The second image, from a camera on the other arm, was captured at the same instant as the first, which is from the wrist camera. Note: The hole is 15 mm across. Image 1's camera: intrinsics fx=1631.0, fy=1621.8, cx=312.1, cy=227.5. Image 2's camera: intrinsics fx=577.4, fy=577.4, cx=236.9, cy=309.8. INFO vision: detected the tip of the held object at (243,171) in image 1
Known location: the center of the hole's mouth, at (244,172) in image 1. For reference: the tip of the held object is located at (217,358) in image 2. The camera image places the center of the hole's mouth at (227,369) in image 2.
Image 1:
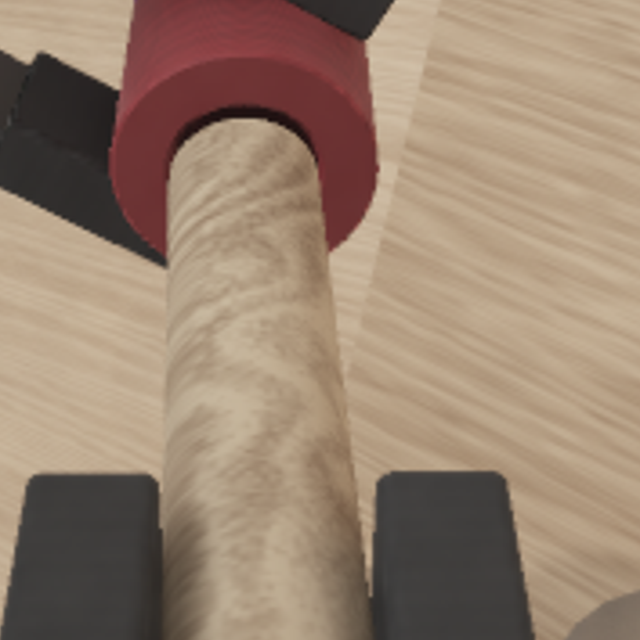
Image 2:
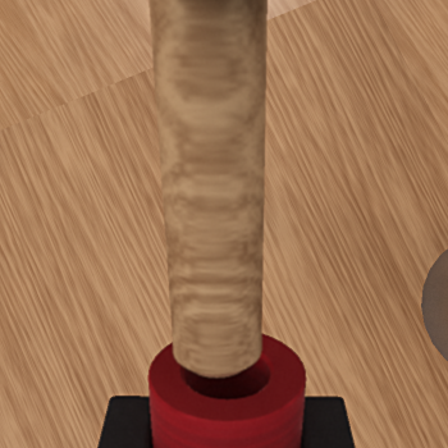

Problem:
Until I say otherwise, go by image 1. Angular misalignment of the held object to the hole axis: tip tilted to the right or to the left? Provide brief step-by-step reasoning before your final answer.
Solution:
Tip at (243,171)
50 mm back along its center line: (261,530)
If it were straight, that would be at (234,530)
The difference has a component of 26.9 px to the right
At about 13.57 px/mm, that's 26.9 / 13.57 = 2.0 mm
Its tail end leans asin(2.0 / 50) = 2° that way, so its tip points to the left
Answer: Left
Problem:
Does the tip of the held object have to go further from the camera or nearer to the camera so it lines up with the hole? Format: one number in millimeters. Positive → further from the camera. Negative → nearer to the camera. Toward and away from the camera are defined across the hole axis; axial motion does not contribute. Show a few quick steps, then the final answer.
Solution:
Image 1: tip at (243,171), hole at (244,172)
Image 2: tip at (217,358), hole at (227,369)
Let g be the gap along the axis, d the offset away from image 1's camera, and s the offset to the right in image 1
s ≈ -0.1 mm
In image 1 it looks 0.0 mm out along the axis: 0.53 g + 0.85 d = 0.0
In image 2 it looks 1.7 mm out along the axis: 0.8 g + 0.28 d + 0.53 s = 1.7
Solving: g = 2.8 mm, d = -1.7 mm
Answer: 1.7
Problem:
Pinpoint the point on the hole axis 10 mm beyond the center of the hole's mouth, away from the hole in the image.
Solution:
(243,227)
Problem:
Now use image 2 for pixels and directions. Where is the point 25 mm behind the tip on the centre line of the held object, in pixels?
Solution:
(214,217)
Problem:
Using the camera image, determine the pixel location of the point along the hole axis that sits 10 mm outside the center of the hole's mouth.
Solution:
(227,320)
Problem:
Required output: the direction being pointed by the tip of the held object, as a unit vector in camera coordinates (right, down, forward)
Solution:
[0.01, 0.88, 0.48]
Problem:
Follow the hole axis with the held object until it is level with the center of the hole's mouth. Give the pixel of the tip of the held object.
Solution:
(217,372)
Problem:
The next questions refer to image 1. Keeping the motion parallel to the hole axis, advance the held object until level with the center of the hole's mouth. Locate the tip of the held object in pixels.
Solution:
(243,156)
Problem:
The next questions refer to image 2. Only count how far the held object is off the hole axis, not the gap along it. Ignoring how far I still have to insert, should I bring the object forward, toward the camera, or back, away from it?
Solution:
I should bring it back.
